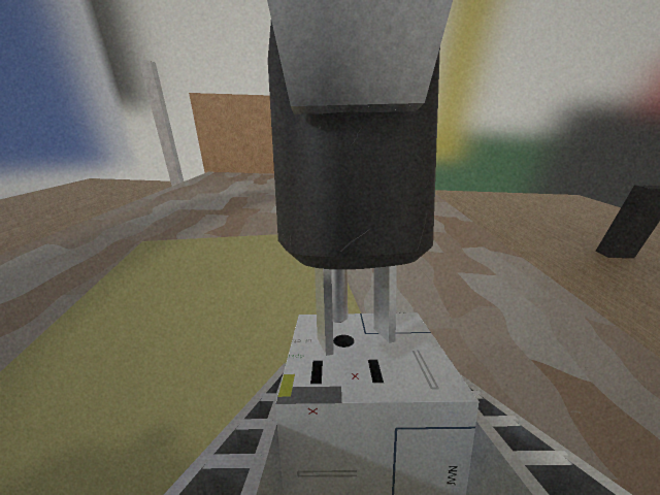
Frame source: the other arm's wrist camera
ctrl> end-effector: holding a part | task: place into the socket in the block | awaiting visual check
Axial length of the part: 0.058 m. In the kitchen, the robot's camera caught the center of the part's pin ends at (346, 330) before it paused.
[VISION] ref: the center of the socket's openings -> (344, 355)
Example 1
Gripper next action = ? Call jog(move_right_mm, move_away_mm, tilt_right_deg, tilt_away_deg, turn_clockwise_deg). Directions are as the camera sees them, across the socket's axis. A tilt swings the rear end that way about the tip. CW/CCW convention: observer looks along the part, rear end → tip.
jog(-0.4, 2.7, 0, -5, 17)

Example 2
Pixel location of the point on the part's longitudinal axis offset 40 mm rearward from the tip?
(343, 138)

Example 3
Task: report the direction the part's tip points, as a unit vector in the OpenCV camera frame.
[0.03, 0.99, 0.15]

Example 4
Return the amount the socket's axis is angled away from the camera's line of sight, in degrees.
53 degrees

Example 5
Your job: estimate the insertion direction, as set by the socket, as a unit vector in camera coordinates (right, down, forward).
[0.02, 0.97, 0.23]

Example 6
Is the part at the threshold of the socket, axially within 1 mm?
no

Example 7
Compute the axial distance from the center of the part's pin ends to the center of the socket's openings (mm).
8.4 mm

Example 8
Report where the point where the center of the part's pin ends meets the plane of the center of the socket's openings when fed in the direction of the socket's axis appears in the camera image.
(346, 363)

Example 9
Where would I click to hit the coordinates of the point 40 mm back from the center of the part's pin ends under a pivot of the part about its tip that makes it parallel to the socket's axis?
(344, 133)

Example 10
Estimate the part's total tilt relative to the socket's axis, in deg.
5 degrees
